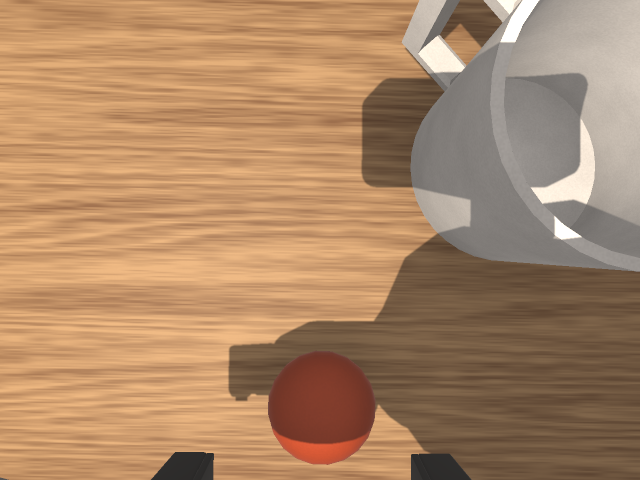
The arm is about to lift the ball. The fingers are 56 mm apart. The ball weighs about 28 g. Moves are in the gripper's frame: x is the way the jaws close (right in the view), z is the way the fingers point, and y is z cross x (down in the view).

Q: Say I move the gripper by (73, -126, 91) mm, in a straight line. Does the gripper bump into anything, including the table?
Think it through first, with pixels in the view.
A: Path of the gripper's tip: (312, 476) to (469, 120)
Height above the table: 86 mm to -5 mm
After 69 mm, a finger hits the mug at (595, 265).
Answer: Yes.
